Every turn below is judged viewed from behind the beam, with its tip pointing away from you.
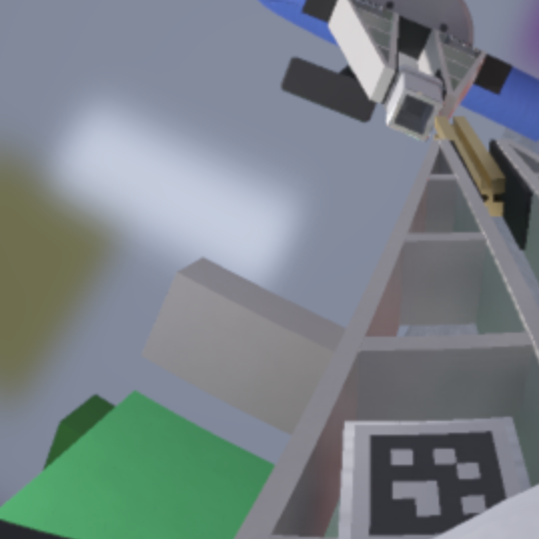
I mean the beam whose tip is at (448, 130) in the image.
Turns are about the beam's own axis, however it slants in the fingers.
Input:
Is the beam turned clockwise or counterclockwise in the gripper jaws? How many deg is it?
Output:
0.0 degrees
